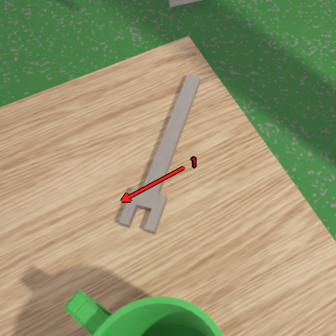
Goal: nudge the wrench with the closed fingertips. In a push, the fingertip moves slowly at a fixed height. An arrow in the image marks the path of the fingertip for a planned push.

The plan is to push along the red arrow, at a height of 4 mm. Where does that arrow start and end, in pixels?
From [183, 168] to [122, 200]

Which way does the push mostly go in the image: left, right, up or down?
left

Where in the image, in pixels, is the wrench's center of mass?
[166, 151]

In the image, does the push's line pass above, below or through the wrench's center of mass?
Below it

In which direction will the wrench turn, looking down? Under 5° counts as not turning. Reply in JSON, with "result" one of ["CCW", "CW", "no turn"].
{"result": "CW"}
